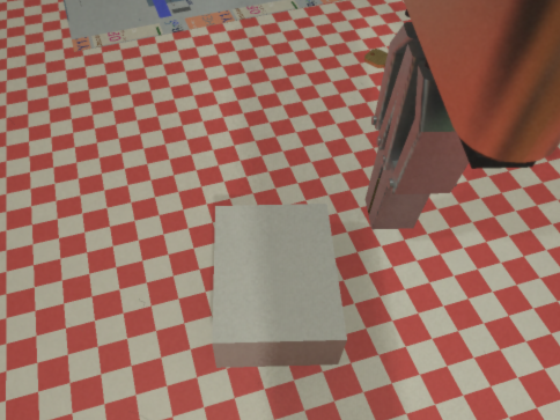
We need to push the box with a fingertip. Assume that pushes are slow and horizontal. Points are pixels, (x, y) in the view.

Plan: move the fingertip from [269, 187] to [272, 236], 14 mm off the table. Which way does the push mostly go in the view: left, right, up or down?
down

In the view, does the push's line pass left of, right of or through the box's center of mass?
Through it

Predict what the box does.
It slides along with almost no turn.
